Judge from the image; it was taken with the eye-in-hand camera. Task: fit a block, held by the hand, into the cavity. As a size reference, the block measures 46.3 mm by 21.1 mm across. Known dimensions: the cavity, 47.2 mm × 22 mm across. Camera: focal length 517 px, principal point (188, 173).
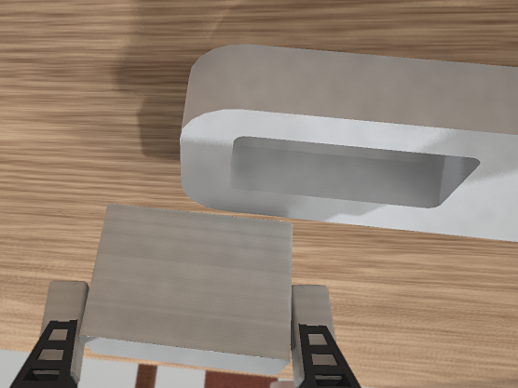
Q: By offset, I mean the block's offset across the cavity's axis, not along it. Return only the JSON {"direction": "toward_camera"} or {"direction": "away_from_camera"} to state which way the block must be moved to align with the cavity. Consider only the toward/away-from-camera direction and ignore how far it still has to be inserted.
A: {"direction": "toward_camera"}
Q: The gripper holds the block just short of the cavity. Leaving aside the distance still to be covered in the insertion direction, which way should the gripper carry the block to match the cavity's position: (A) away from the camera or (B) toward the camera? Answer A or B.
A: B
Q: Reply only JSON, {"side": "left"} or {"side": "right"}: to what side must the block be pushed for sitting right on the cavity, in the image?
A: {"side": "right"}
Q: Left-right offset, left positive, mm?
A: 32.6 mm
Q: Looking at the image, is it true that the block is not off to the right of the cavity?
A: Yes
